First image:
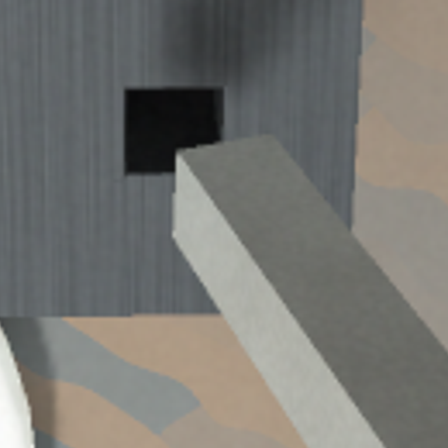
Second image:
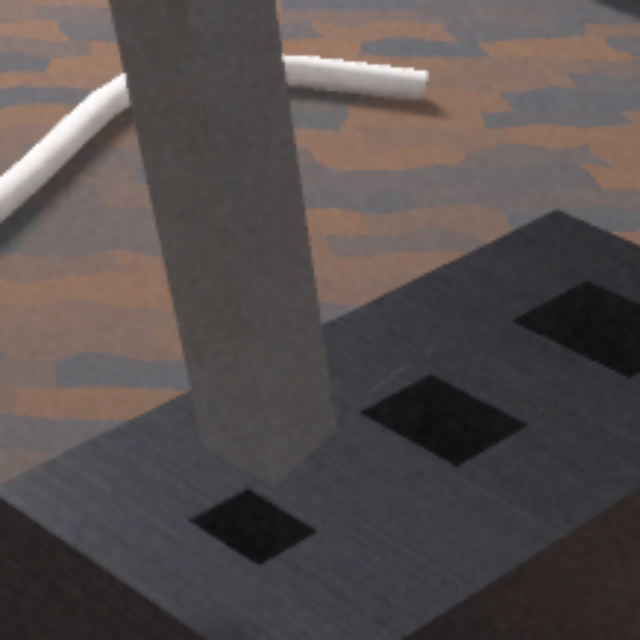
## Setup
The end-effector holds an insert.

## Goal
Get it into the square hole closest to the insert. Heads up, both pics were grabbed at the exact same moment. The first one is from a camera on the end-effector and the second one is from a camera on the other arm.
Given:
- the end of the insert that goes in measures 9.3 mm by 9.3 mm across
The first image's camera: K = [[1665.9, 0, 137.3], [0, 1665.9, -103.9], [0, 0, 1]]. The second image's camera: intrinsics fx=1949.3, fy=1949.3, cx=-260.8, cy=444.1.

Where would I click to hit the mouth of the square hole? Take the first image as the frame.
(174, 132)
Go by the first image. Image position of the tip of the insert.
(219, 182)
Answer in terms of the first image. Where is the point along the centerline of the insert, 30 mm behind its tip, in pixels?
(374, 396)
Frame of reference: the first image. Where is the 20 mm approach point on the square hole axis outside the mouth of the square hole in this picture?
(182, 243)
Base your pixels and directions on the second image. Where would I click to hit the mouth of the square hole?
(253, 524)
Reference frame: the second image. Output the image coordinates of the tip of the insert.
(269, 442)
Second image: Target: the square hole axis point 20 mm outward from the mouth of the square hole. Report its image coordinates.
(284, 367)
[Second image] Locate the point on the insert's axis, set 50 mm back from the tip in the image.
(197, 37)
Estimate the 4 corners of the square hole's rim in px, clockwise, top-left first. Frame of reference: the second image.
(188, 519), (248, 487), (318, 530), (258, 564)
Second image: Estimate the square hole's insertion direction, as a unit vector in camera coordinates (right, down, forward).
[0.00, 0.82, 0.58]
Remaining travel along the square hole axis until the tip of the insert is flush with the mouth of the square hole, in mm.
14 mm
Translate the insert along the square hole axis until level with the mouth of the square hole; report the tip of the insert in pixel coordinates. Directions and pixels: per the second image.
(248, 549)
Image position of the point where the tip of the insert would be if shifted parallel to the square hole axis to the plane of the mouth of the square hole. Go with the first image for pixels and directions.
(211, 109)
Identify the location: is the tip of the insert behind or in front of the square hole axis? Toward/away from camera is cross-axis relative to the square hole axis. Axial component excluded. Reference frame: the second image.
in front
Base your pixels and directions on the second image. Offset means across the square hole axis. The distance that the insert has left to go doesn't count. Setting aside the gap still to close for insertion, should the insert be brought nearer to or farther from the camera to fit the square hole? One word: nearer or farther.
farther
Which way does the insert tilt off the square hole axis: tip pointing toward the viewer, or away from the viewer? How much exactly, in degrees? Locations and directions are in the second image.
away, 15°
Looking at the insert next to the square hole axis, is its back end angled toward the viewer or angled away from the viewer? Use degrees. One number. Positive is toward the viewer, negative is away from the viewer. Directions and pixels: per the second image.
+15
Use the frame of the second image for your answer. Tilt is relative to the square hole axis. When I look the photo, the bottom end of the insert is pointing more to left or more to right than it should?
right
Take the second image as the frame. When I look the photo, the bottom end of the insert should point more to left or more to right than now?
left
